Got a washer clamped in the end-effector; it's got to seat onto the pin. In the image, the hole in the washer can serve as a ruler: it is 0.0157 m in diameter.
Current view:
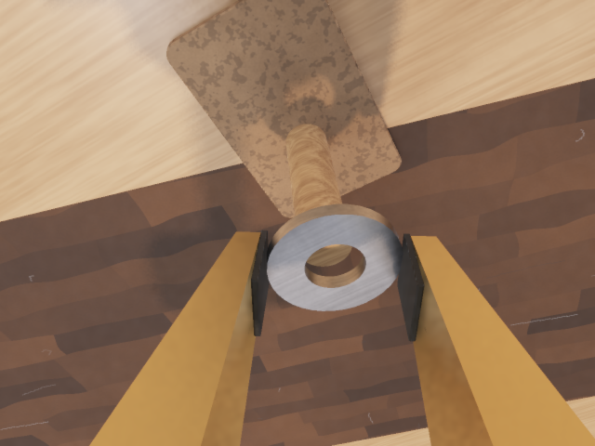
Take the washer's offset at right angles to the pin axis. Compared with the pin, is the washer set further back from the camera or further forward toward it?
Further forward
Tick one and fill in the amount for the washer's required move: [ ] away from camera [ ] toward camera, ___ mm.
Away from camera, 5.4 mm
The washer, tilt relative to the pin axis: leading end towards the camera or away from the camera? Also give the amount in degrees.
0 degrees
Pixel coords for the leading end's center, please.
(333, 255)
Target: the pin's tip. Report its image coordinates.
(325, 247)
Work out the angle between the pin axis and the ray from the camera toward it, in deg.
44 degrees
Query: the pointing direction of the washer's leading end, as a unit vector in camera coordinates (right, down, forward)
[-0.08, -0.65, 0.75]
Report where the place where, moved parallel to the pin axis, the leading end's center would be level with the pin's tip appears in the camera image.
(328, 232)
